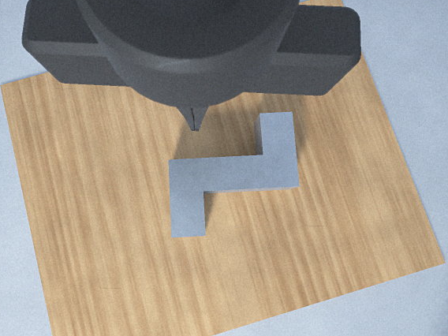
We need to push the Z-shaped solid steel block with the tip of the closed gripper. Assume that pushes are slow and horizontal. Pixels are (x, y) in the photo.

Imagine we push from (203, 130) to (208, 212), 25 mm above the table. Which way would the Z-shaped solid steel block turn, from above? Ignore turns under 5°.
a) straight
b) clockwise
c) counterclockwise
c
